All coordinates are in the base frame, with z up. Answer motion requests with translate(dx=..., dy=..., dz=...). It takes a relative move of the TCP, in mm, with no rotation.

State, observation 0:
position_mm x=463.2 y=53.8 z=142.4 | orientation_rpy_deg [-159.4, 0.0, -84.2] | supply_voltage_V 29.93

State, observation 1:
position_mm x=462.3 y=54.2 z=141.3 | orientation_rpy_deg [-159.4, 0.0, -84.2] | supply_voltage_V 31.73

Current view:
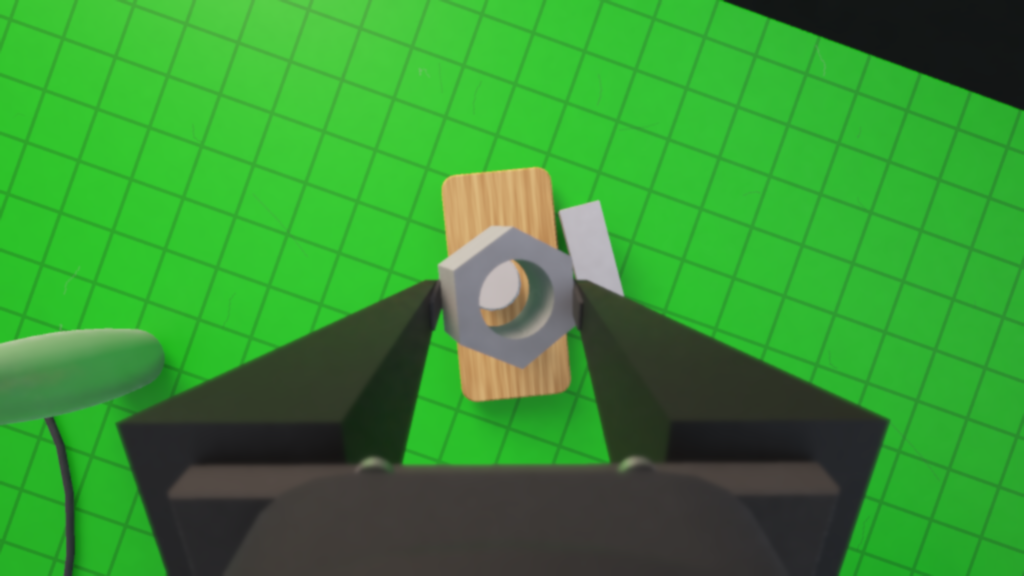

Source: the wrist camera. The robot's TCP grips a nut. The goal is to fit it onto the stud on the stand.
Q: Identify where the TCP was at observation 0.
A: x=463.2 y=53.8 z=142.4
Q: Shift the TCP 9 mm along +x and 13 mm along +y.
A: translate(dx=9.0, dy=13.0, dz=0.0)
